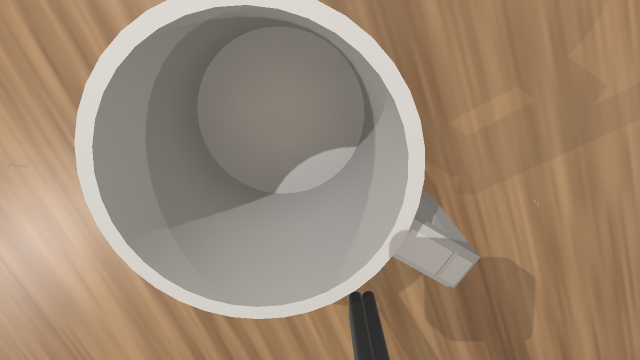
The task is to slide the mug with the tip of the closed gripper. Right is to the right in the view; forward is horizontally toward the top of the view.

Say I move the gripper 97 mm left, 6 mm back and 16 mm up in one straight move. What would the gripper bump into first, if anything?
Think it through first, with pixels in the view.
Path of the gripper's tip: [361, 304] to [37, 358]
Height above the table: 48 mm to 64 mm
Nothing is in the way.
Answer: Nothing

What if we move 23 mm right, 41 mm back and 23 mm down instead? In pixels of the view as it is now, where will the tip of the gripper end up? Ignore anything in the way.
[406, 351]

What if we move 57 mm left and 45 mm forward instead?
[173, 177]
